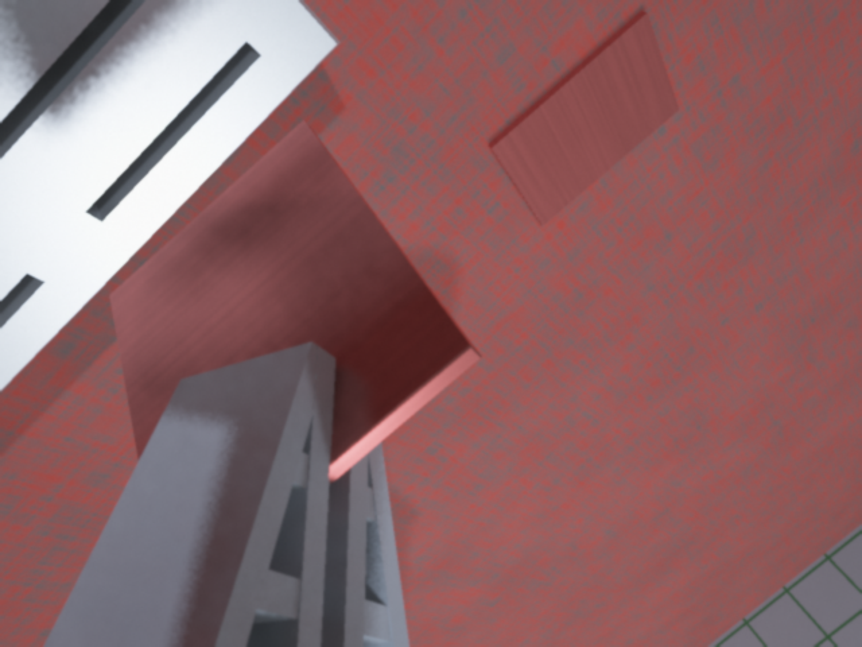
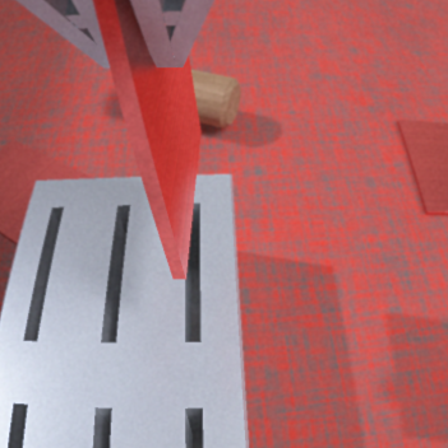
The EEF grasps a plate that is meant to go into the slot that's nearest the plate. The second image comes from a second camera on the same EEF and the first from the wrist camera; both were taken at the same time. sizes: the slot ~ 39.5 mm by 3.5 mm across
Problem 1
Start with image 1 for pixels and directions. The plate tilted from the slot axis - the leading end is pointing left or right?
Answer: right

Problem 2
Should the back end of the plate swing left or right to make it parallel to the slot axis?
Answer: right

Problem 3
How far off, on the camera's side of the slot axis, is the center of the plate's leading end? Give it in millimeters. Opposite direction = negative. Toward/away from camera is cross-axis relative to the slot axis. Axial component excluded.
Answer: -0.5

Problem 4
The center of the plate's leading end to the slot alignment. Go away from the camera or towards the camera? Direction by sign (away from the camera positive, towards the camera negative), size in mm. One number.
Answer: -0.5

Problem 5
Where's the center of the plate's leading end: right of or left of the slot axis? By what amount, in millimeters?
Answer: right, 0.1 mm

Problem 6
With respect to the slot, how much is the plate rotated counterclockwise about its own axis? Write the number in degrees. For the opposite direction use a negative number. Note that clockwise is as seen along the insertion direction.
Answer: -3.9

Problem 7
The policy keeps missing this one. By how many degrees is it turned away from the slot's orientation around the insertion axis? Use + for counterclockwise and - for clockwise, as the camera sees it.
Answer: -3.9°

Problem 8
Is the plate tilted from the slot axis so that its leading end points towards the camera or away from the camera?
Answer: away

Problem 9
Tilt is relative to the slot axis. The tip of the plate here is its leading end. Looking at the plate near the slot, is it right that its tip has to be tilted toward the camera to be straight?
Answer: Yes
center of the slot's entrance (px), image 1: (171, 134)
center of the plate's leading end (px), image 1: (210, 213)
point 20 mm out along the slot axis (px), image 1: (201, 195)
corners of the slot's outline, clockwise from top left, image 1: (246, 40), (261, 55), (102, 222), (84, 212)
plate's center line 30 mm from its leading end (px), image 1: (260, 334)
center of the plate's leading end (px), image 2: (188, 197)
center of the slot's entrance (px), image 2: (193, 266)
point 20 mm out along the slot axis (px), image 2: (187, 211)
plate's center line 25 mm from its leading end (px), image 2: (167, 94)
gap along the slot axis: 24.1 mm
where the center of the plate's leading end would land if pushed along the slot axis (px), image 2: (195, 266)
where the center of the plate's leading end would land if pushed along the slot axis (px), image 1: (173, 137)
